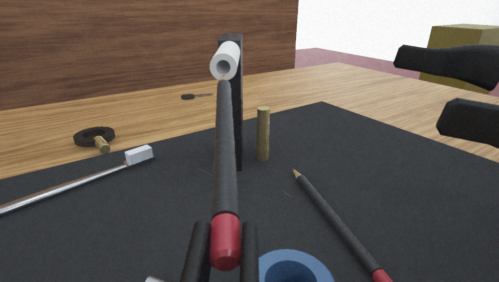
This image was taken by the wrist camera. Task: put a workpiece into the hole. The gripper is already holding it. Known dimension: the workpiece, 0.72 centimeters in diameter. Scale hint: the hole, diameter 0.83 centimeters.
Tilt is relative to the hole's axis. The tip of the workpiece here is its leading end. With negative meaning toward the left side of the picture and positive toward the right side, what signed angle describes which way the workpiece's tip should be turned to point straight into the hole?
+5°
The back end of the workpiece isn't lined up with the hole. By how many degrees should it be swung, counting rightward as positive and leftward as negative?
-5°
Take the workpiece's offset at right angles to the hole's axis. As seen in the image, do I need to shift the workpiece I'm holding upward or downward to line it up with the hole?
upward
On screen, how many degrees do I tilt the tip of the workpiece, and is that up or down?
5°, down
